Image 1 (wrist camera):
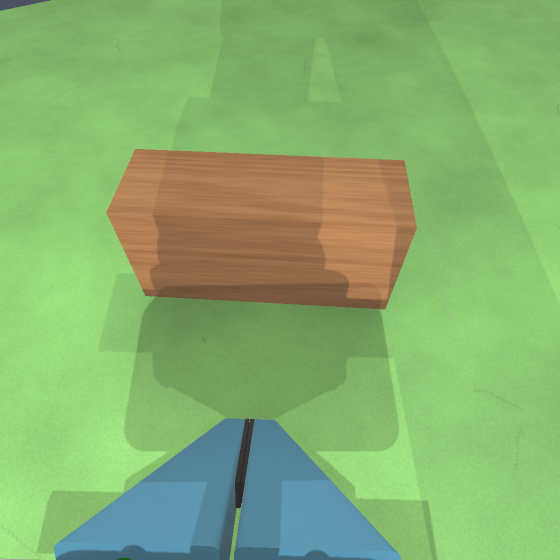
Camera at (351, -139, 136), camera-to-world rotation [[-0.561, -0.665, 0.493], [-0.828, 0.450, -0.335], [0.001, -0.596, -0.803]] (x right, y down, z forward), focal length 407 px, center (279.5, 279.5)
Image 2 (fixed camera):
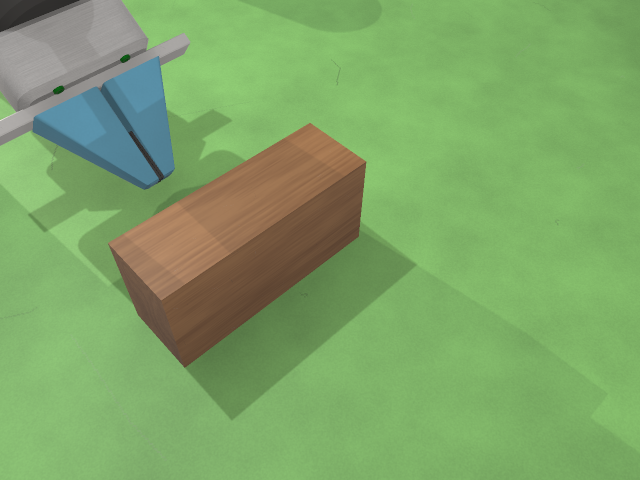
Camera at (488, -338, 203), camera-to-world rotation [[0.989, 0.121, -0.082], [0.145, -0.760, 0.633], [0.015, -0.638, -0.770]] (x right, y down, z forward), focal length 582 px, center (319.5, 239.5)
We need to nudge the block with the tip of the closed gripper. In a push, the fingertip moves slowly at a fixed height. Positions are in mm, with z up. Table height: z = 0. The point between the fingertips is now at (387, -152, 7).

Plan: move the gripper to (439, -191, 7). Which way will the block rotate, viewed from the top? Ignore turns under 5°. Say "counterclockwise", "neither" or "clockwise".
neither

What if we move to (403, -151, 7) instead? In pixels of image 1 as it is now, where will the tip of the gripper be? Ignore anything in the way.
(222, 391)

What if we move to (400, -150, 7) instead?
(224, 400)
